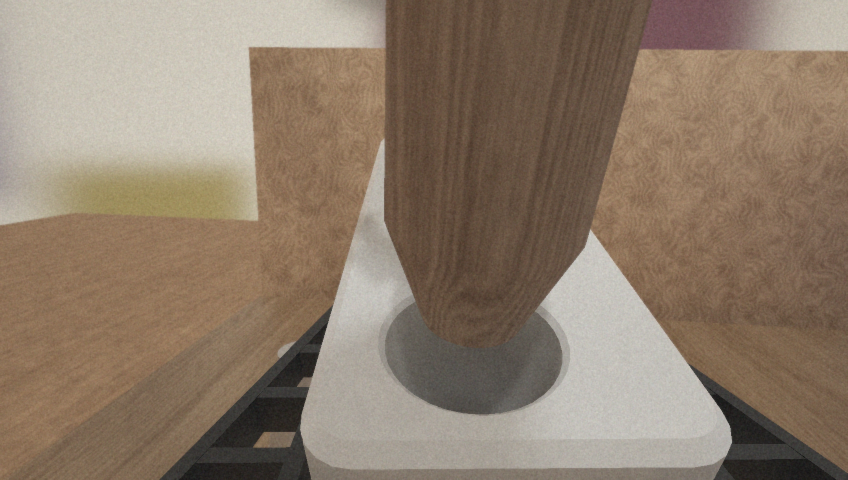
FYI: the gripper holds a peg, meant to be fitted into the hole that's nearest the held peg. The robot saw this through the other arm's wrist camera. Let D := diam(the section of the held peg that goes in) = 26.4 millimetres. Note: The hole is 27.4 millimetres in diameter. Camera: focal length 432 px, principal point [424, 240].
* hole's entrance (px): [472, 336]
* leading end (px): [470, 312]
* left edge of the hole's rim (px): [386, 329]
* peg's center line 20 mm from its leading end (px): [487, 188]
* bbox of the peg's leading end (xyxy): [421, 283, 521, 347]
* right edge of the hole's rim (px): [562, 344]
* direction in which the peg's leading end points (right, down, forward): [-0.05, 0.87, 0.49]
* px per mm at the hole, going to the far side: 4.4
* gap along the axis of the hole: 5 mm
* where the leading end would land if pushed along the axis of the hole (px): [469, 337]
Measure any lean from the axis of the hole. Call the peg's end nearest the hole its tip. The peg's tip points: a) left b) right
a
